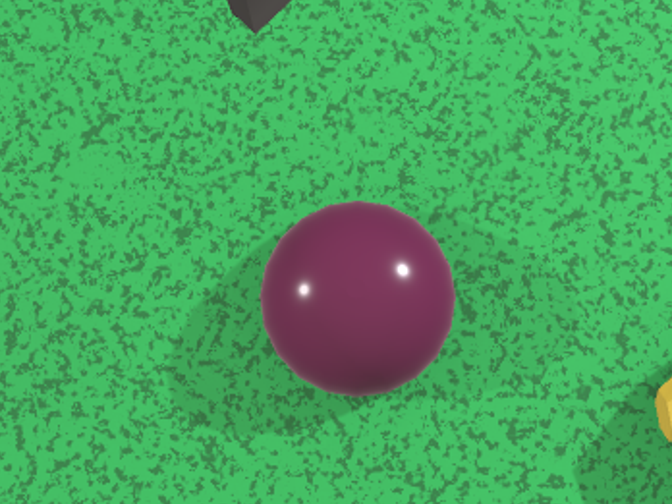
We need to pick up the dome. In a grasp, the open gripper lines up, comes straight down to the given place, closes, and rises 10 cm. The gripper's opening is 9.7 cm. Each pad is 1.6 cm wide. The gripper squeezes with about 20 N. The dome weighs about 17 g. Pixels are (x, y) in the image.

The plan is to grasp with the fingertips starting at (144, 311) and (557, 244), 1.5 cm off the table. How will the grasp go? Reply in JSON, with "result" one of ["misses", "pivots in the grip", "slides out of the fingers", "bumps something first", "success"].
{"result": "slides out of the fingers"}
